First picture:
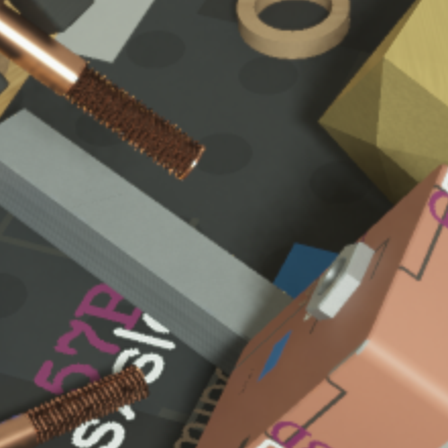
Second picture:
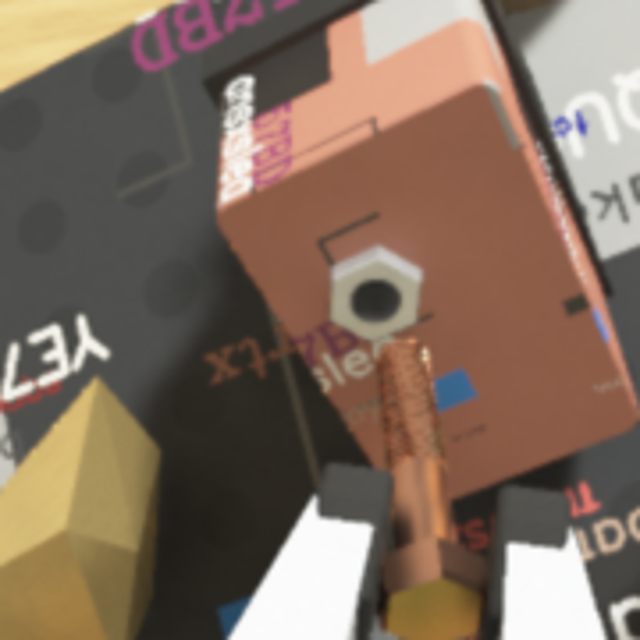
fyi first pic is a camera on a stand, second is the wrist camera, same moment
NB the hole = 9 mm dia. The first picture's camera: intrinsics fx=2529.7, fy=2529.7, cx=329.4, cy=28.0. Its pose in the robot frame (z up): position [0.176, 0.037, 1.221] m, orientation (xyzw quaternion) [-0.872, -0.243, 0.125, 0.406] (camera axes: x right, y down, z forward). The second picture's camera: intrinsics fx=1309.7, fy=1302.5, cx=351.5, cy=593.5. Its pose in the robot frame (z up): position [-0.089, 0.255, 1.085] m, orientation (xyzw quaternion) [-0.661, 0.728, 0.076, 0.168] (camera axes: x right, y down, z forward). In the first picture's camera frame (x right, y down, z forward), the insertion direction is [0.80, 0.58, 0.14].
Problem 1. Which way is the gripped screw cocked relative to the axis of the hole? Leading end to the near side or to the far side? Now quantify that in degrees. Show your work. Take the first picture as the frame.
If it were straight, the gripped screw would be seen about 83° from end-on
It's seen about 83° from end-on
Its tail end leans 83 - 83 = 0°
Answer: 0°
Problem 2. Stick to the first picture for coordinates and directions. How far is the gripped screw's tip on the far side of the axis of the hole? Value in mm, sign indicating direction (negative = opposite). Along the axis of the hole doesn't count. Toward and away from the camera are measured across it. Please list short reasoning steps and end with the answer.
The first picture: leading end at (193, 163), hole at (332, 275)
The second picture: leading end at (403, 360), hole at (375, 301)
Let g be the gap along the axis, d the offset away from the first picture's camera, and s the offset downward in the first picture
s ≈ -2.0 mm
In the first picture it looks 32.3 mm out along the axis: 0.98 g + 0.2 d = 32.3
In the second picture it looks 8.7 mm out along the axis: 0.55 g + 0.77 d + 0.31 s = 8.7
Solving: g = 35.7 mm, d = -13.4 mm
Answer: -13.4
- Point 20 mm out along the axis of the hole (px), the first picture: (246, 215)
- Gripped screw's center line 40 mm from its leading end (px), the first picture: (12, 35)
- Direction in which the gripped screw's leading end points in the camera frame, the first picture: [0.80, 0.58, 0.14]
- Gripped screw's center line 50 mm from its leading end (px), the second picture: (433, 608)
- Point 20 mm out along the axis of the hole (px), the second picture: (382, 370)
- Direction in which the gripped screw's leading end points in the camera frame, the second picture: [-0.05, -0.72, 0.70]
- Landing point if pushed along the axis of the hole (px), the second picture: (387, 232)
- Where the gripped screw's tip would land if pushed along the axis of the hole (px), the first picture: (350, 275)
